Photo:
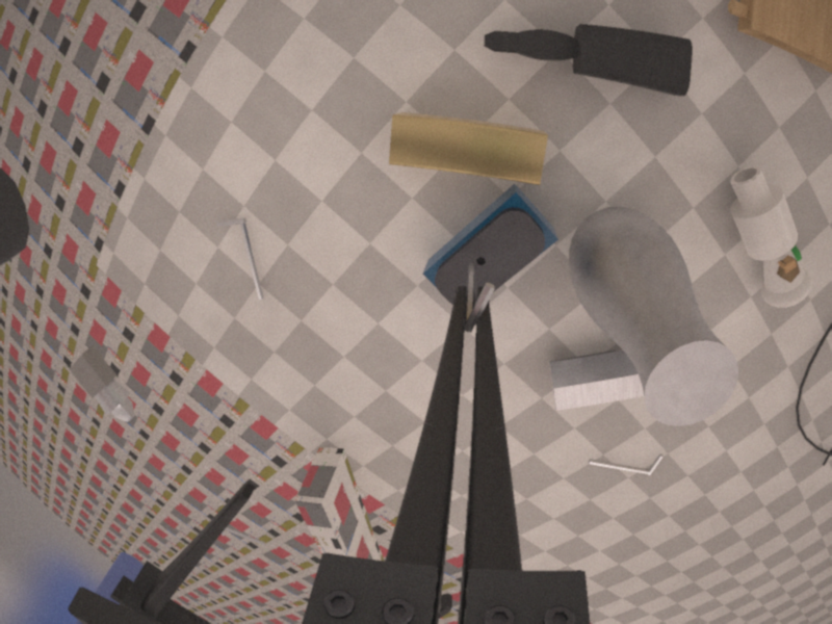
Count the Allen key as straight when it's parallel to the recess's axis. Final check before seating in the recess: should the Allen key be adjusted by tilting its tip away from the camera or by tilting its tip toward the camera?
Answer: It should be adjusted by tilting its tip 3° away from the camera.
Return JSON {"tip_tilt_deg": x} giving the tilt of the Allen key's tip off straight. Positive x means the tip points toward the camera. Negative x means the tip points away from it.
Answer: {"tip_tilt_deg": 3}
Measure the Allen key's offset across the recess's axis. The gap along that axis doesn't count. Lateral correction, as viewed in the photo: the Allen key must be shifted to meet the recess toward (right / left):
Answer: Right
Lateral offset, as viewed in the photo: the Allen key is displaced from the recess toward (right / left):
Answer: Left
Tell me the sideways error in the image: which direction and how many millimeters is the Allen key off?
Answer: Left, 3.2 mm
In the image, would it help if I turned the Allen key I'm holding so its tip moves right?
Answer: Yes
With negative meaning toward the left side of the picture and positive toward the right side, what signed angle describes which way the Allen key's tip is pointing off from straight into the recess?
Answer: -3°
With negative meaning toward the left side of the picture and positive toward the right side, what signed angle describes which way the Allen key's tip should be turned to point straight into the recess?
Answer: +3°
